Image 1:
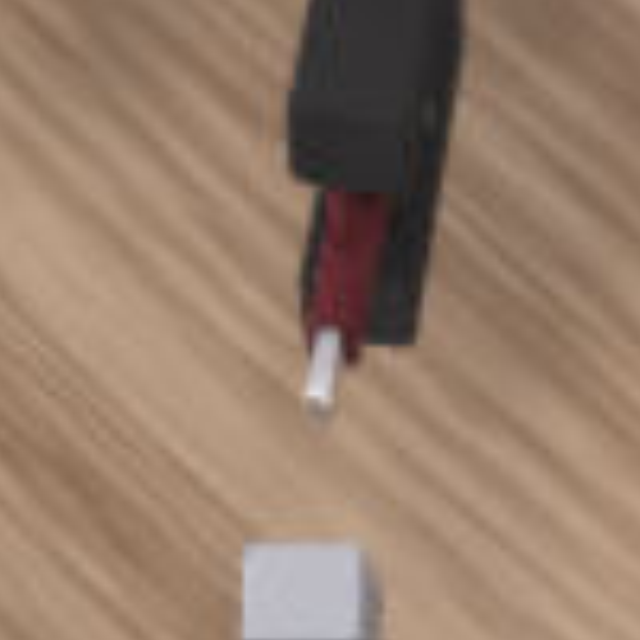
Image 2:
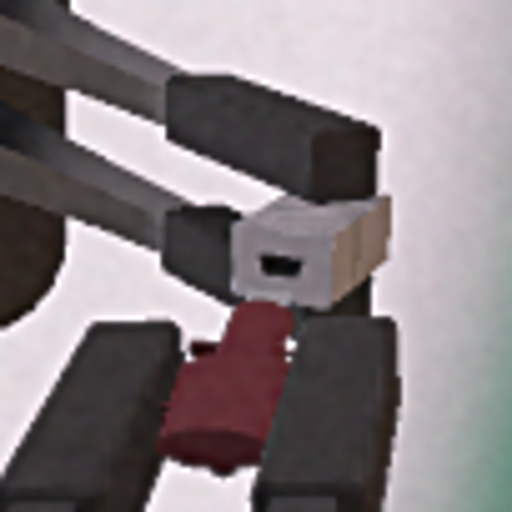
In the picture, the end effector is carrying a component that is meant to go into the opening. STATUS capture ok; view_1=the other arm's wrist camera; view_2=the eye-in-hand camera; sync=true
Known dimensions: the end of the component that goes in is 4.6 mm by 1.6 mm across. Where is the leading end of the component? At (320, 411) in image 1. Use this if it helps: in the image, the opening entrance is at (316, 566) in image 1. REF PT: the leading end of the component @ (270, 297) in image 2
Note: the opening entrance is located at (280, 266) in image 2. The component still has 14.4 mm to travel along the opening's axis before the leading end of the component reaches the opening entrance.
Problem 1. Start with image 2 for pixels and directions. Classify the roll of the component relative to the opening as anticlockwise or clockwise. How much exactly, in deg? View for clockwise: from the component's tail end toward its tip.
Can't tell exactly from this view: probably between 8 degrees clockwise and 24 degrees anticlockwise. A closer look or another angle would help.
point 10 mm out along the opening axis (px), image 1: (321, 443)
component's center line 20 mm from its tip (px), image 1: (356, 217)
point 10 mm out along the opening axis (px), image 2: (246, 289)
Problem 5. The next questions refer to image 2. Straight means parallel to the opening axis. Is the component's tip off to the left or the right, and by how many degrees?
The left, 14°
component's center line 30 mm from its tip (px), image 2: (226, 417)
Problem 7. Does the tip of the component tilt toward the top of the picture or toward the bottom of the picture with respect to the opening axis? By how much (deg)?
up, 5 degrees
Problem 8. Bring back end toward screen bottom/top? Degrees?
Toward screen top, 5°
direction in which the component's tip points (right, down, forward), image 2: [0.01, -0.36, 0.93]
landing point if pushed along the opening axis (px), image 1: (313, 582)
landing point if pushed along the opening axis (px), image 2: (317, 263)
